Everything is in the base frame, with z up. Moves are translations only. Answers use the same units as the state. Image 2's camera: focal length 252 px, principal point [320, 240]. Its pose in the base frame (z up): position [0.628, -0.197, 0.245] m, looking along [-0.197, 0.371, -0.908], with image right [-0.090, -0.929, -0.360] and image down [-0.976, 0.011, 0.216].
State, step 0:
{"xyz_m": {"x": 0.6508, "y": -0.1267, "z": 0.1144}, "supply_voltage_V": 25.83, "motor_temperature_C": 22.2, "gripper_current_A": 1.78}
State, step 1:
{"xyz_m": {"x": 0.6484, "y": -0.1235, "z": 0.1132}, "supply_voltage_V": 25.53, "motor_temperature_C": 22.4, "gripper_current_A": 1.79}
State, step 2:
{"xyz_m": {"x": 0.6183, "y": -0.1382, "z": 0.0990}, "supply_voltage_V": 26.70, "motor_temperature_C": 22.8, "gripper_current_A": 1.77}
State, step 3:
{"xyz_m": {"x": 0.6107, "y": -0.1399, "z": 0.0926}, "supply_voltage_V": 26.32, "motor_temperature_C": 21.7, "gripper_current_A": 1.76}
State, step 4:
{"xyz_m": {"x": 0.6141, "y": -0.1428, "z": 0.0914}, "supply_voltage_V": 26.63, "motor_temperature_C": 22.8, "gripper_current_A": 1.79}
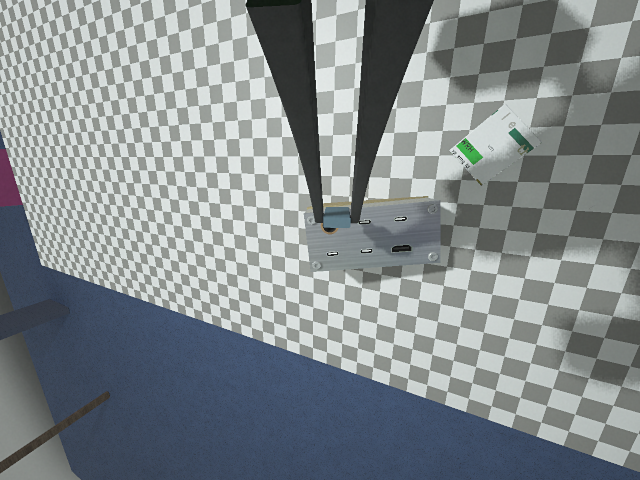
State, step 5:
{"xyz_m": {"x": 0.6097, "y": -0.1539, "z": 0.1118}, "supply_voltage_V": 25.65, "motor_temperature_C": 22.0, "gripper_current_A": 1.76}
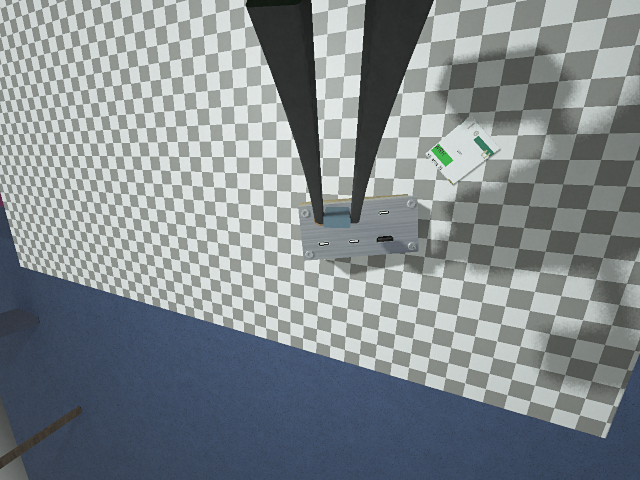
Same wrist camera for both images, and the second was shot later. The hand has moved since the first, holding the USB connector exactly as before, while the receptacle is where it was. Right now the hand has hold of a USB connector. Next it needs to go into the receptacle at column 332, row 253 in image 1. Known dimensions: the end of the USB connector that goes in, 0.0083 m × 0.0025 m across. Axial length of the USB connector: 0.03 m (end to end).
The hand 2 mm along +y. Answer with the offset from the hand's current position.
{"x": 0.0000, "y": 0.0020, "z": 0.0000}

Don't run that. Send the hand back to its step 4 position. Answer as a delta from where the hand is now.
{"x": 0.0044, "y": 0.0111, "z": -0.0204}
